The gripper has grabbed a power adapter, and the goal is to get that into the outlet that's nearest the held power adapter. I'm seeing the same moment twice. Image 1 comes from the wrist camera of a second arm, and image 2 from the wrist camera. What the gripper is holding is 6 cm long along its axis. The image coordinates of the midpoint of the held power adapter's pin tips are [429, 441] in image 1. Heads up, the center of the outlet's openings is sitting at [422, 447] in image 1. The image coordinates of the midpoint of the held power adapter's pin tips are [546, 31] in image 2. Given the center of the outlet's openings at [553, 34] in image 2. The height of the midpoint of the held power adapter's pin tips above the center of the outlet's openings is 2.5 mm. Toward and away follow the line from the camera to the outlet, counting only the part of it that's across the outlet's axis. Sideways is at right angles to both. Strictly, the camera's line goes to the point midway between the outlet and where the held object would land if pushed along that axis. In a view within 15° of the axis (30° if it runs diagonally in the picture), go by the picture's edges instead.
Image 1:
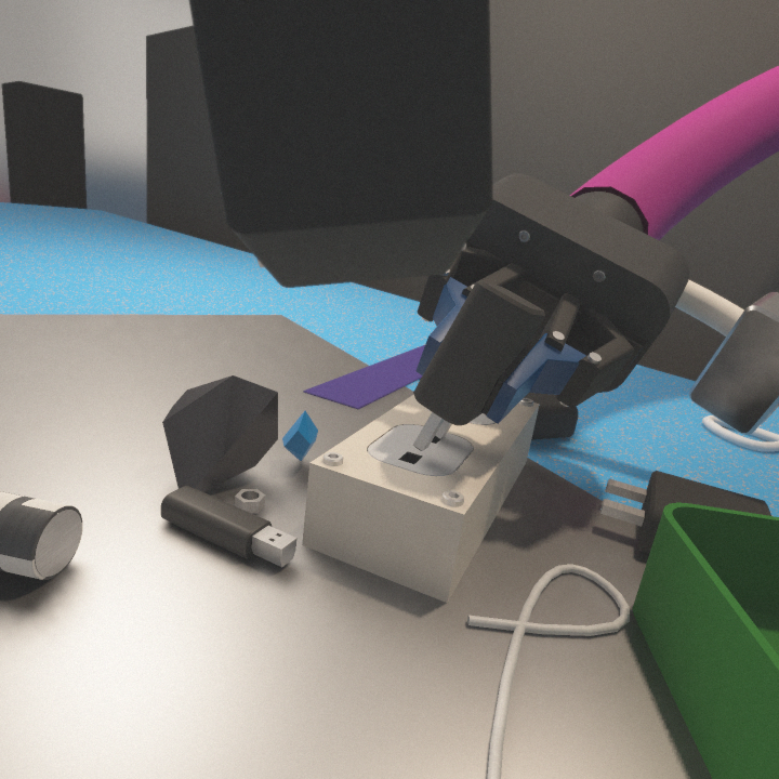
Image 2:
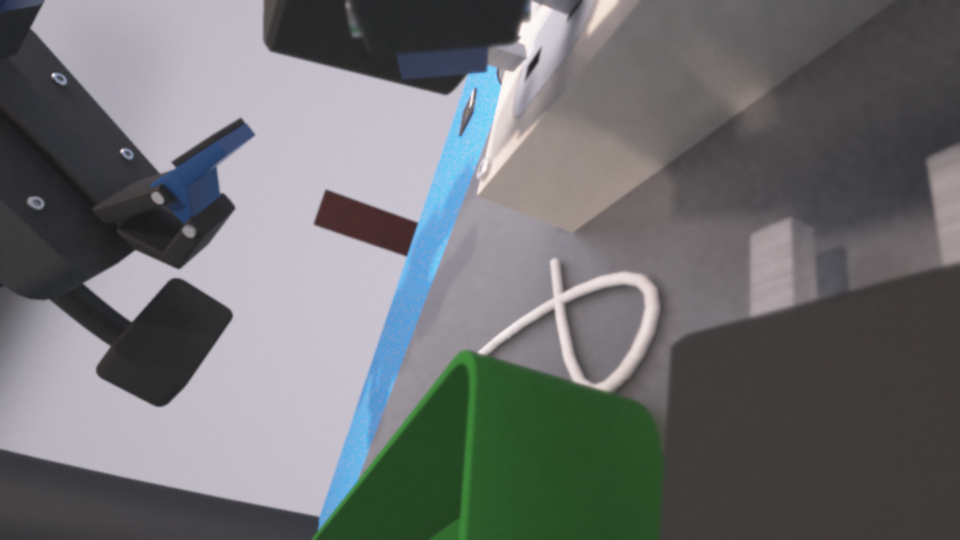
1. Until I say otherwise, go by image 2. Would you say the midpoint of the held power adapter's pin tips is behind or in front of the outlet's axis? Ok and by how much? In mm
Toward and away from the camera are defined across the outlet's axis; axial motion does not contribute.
In front, 2.4 mm
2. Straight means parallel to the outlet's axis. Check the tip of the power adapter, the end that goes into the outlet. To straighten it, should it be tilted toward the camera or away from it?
Toward the camera
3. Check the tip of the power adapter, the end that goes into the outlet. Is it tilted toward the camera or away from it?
Away from it
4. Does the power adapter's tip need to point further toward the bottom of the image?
Yes
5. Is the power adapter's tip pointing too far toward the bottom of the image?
No
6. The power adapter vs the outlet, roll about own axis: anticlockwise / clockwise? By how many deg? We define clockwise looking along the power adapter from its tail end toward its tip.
0 degrees
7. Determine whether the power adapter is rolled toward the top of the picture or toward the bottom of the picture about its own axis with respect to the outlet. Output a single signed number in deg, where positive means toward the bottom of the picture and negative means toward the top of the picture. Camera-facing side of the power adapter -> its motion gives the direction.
0
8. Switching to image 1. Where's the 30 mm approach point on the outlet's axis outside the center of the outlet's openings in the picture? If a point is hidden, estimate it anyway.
[434, 369]
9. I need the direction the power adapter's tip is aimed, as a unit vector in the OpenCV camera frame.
[-0.47, 0.84, 0.28]
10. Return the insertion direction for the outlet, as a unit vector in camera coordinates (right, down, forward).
[-0.13, 0.94, 0.31]
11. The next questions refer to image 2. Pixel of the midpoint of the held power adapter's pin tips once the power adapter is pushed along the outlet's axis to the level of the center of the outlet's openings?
[555, 35]
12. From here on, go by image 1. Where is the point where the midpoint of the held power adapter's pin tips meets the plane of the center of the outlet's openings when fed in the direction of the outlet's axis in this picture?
[428, 447]
